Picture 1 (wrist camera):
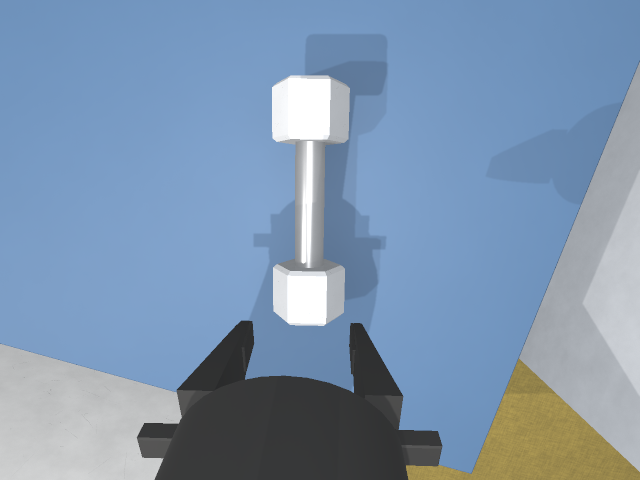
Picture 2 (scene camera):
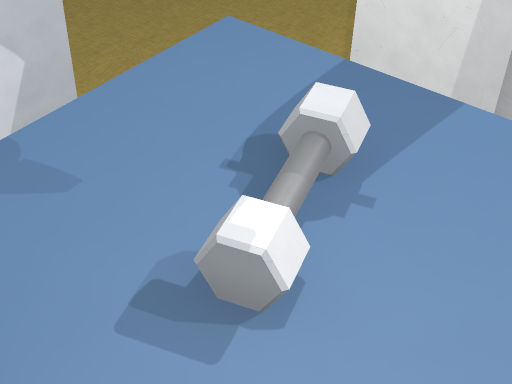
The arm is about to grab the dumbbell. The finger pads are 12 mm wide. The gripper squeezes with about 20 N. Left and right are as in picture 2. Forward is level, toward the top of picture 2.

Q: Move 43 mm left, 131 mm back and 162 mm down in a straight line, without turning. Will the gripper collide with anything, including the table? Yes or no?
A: Yes
